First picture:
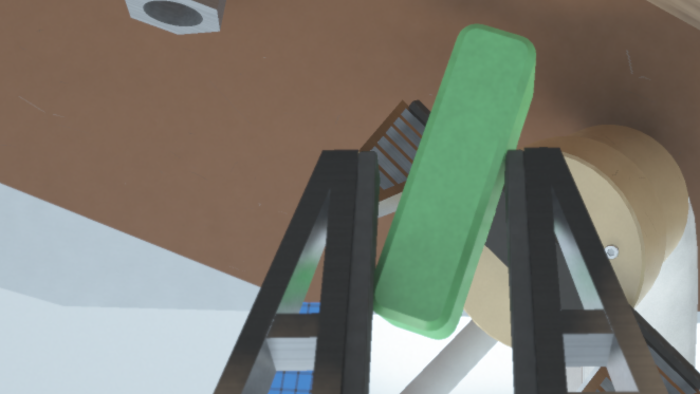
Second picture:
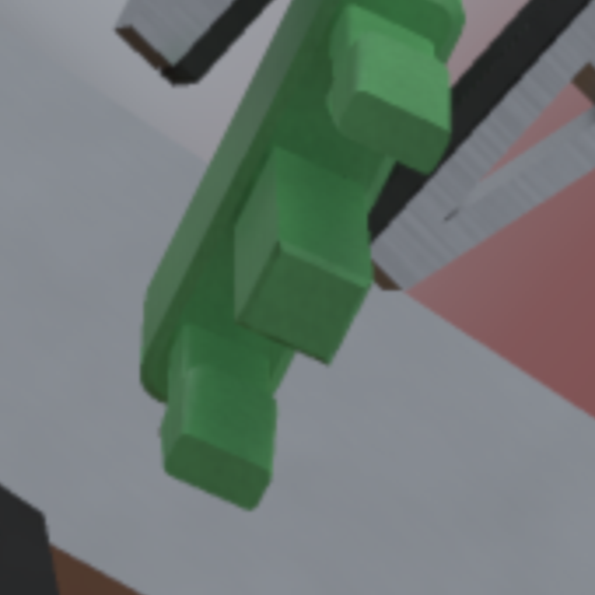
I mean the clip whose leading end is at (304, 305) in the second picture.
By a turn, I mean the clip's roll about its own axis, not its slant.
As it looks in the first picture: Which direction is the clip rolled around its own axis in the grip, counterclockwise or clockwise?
Clockwise
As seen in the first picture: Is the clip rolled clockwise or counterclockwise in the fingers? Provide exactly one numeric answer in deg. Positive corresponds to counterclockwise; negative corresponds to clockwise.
-19
